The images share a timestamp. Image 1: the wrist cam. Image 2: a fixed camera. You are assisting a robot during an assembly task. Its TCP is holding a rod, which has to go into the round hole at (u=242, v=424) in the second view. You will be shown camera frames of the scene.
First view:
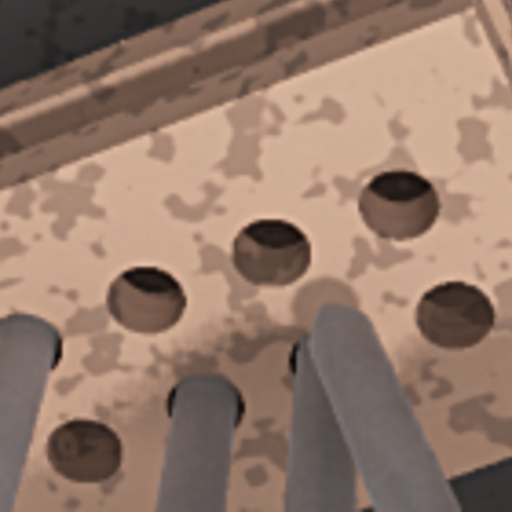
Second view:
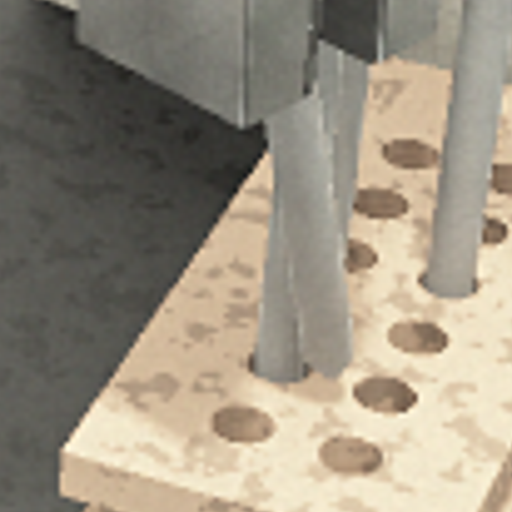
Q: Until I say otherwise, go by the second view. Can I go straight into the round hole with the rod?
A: Not yet. Tilt the rod's rear end 11° right and 14° farther from the camera, pivoting on its leading end. Move the rod 7.4 mm left and 5.5 mm closer to the camera. Then push it straight in.
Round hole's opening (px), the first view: (454, 315)
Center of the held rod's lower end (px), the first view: (330, 313)
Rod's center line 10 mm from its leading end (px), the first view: (369, 402)
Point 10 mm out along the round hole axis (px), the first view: (457, 407)
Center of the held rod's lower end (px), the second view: (332, 371)
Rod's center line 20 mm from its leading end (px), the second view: (308, 220)
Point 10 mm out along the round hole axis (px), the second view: (252, 333)
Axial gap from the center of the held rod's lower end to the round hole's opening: 3.0 mm
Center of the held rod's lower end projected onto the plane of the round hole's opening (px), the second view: (329, 398)
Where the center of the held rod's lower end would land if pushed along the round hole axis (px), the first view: (332, 287)
